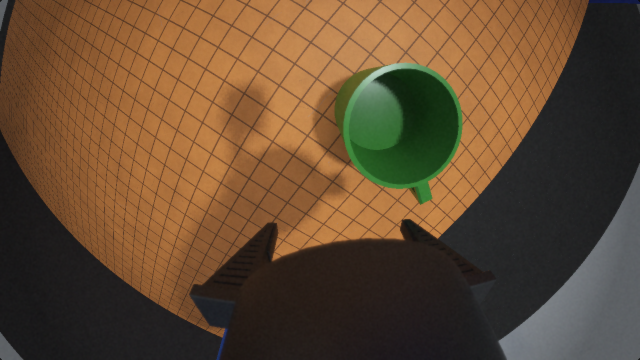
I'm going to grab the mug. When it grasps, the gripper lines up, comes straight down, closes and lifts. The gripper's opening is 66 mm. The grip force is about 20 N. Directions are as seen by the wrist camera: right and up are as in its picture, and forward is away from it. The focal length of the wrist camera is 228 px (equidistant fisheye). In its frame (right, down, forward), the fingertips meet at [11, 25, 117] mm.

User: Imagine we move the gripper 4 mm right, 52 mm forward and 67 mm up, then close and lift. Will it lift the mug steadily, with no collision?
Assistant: Yes.

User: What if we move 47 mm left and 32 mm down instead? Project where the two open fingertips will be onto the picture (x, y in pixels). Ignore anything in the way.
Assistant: [205, 275] and [314, 282]

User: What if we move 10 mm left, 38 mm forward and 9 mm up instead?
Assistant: [272, 203] and [368, 201]

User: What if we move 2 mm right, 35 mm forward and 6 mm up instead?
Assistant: [289, 208] and [386, 206]

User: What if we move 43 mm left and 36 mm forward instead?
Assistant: [228, 215] and [320, 215]

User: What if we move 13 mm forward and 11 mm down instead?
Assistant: [282, 242] and [392, 239]

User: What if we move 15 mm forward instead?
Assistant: [282, 222] and [392, 219]

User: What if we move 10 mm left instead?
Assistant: [260, 227] and [383, 225]

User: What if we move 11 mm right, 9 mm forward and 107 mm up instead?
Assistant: [302, 49] and [404, 53]
